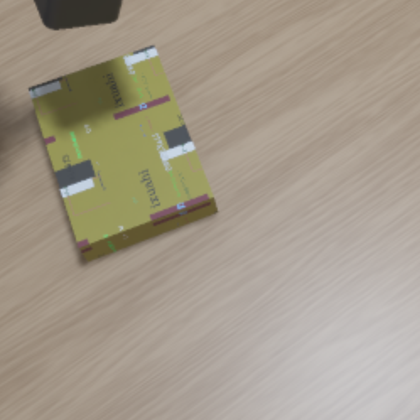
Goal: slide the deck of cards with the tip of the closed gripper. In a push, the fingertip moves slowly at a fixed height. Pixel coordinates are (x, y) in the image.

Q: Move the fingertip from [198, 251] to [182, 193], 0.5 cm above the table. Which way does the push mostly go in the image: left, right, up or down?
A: up

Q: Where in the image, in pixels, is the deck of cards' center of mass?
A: [122, 149]

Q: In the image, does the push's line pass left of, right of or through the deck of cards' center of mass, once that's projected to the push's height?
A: Right of it

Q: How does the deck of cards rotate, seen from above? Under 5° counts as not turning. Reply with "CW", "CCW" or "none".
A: CCW
